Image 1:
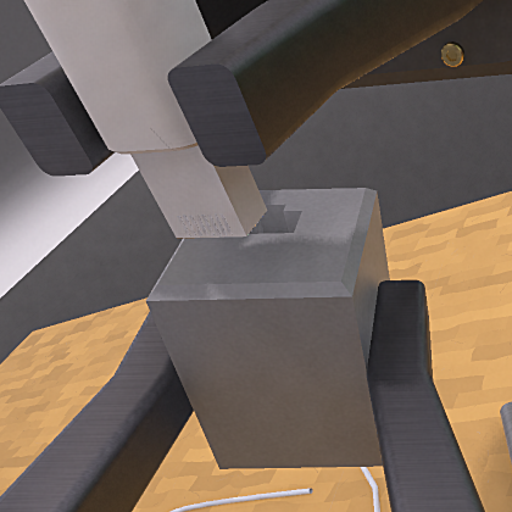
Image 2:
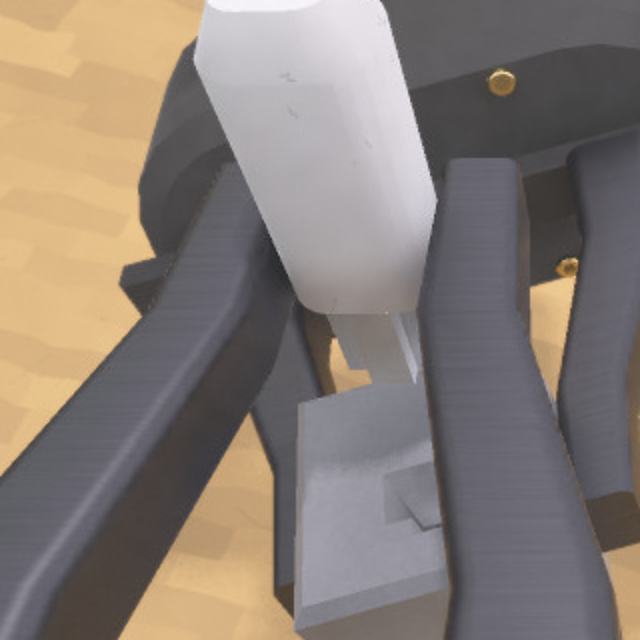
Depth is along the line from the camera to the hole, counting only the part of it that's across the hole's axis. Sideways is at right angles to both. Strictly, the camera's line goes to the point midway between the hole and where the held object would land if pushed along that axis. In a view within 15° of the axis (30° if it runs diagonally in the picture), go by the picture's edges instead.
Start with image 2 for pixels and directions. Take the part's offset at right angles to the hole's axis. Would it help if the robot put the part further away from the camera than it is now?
No
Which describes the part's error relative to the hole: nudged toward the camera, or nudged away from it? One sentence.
It's nudged away from the camera.
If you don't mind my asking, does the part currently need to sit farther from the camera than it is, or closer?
closer
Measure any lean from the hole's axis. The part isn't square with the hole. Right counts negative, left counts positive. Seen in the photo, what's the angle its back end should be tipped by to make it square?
7.5°
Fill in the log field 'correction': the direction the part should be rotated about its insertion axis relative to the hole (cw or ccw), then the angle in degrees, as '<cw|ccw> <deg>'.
ccw 12.1
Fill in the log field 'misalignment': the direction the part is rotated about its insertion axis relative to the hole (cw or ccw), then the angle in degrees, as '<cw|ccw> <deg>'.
cw 12.1
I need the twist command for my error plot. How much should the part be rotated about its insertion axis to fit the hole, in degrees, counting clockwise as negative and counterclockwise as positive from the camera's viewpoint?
12.1°
